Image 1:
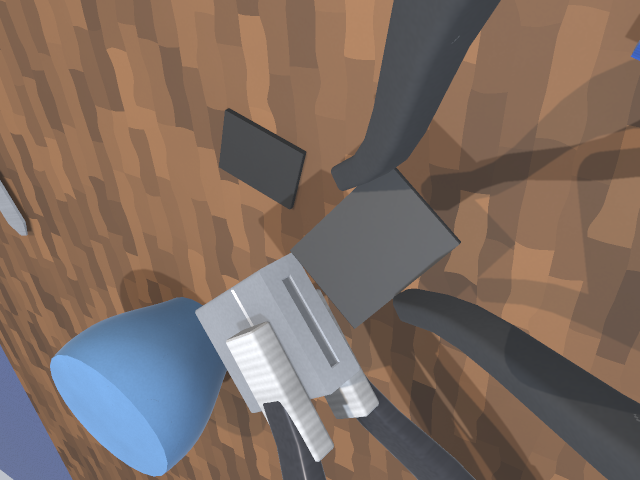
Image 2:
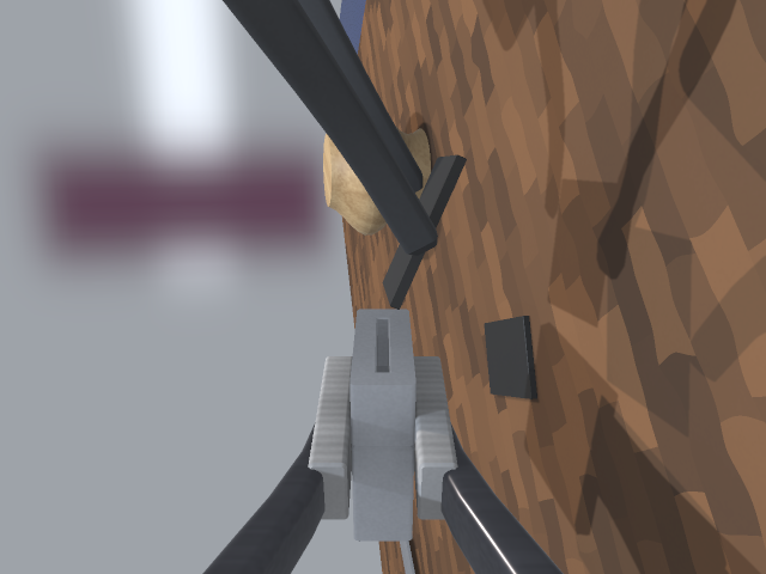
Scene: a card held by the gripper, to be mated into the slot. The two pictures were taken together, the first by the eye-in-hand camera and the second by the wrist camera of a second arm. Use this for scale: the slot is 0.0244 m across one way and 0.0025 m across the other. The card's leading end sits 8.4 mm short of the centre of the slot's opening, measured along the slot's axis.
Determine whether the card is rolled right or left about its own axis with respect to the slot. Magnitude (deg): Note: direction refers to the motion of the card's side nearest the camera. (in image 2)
right, 1.3°
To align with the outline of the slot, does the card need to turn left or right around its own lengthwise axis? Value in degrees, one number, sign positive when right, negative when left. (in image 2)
-1.3
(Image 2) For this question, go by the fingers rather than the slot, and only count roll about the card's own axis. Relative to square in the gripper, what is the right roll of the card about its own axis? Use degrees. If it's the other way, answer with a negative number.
-6.0
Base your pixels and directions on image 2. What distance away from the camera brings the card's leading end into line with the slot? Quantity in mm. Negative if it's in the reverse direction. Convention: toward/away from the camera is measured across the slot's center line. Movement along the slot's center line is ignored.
-5.7
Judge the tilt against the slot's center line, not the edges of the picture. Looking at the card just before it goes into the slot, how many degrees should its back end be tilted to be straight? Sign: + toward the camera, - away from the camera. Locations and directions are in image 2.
+12.6°
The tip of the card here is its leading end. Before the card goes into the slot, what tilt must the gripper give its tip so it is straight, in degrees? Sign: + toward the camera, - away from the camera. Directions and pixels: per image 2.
-12.6°
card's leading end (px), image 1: (323, 288)
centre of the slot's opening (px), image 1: (310, 321)
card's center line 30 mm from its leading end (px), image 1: (416, 206)
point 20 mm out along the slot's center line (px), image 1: (361, 299)
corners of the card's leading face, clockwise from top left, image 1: (289, 250), (293, 249), (356, 326), (354, 329)
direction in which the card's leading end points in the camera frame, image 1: [-0.68, 0.63, 0.39]
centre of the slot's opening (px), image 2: (383, 342)
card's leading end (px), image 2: (389, 295)
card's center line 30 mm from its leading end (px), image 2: (447, 166)
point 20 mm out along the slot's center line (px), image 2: (383, 253)
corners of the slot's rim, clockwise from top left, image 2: (377, 318), (388, 318), (389, 371), (376, 371)
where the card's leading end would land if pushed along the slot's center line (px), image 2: (389, 330)
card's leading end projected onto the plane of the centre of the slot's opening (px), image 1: (303, 298)
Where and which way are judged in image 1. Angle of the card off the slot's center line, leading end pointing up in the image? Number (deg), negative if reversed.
-14.0
